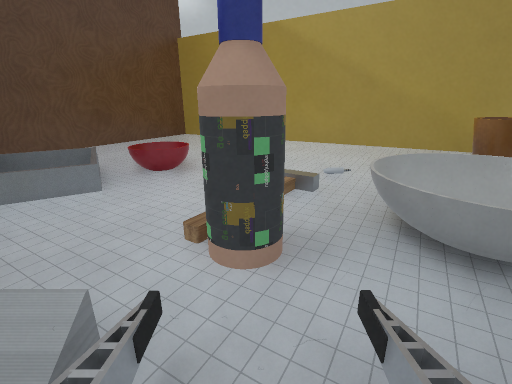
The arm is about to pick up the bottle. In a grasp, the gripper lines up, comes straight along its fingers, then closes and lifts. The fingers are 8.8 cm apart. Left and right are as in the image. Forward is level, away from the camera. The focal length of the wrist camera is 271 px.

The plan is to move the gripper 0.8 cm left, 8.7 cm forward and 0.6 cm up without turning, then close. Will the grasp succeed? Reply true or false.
true
